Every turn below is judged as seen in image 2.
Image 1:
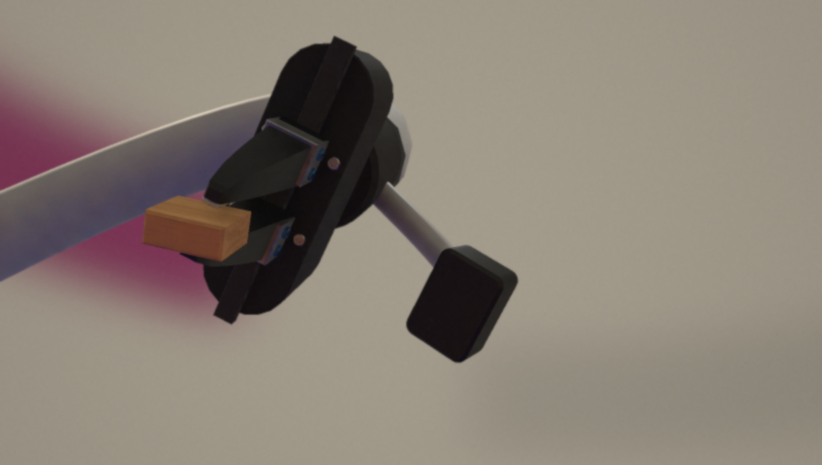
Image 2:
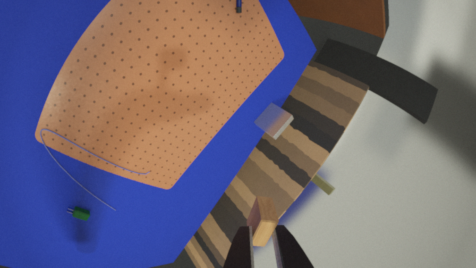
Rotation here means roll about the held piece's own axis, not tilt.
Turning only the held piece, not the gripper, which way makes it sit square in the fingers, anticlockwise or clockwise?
anticlockwise
